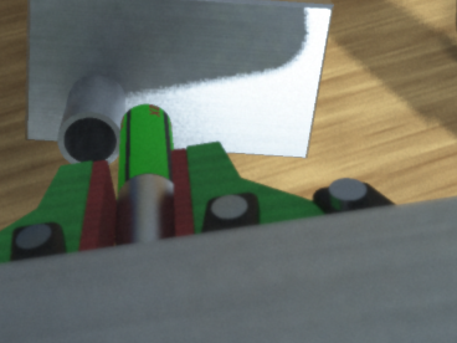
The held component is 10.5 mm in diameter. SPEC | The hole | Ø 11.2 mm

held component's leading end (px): (146, 125)
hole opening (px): (90, 141)
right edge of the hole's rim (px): (116, 143)
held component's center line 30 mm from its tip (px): (148, 229)
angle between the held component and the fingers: 3°
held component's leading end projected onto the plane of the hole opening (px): (146, 119)

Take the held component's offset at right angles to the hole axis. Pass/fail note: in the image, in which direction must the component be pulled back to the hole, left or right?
Left

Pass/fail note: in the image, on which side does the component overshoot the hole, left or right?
Right

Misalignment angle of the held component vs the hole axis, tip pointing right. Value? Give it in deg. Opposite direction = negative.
-1

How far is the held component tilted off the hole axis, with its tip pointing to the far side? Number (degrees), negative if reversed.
-1

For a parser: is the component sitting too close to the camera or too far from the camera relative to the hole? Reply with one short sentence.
It is too close to the camera.

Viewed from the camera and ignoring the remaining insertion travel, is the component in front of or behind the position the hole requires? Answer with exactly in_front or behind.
in_front
